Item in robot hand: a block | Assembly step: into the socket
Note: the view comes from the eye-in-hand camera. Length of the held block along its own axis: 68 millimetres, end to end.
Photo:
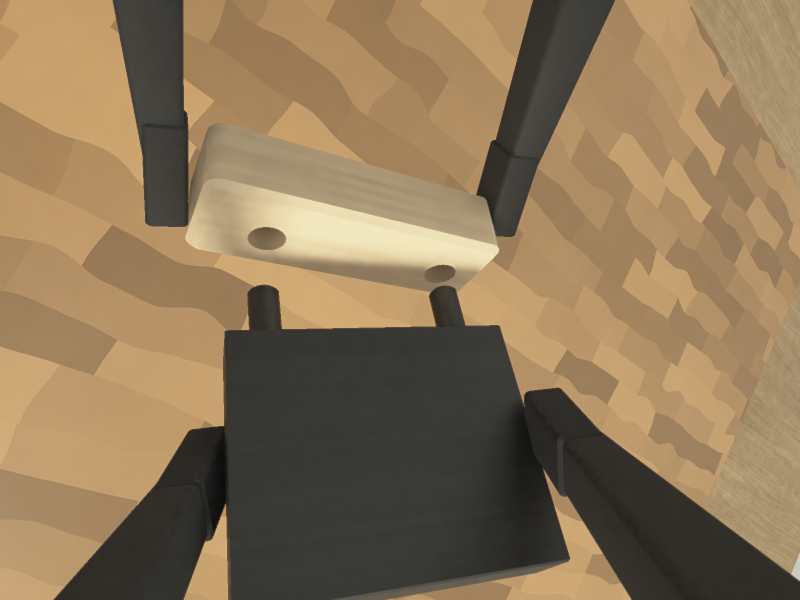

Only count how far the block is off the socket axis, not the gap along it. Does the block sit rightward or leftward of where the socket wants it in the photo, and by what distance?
Leftward, 1.4 mm

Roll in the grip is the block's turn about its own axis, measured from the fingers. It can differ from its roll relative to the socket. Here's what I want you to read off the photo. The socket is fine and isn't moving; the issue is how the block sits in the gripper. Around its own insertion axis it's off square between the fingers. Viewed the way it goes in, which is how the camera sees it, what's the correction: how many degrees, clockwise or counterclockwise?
16 degrees counterclockwise

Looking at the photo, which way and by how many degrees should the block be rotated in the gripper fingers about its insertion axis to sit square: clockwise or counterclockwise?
counterclockwise, 16°

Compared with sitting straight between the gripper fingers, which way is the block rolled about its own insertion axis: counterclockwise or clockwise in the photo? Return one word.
clockwise

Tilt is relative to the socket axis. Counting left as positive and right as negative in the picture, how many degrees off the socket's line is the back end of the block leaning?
-3°

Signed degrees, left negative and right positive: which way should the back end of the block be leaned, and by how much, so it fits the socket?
-3°

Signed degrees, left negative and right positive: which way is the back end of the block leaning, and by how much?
+3°

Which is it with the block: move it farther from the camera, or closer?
Move it closer to the camera, 7.3 mm.

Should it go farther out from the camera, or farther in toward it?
Farther in toward the camera, 7.3 mm.

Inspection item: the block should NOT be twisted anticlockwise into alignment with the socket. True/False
True

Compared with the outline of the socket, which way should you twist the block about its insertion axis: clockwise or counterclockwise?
Twist it clockwise.

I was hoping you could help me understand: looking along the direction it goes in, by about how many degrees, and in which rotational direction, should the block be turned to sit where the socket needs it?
12° clockwise
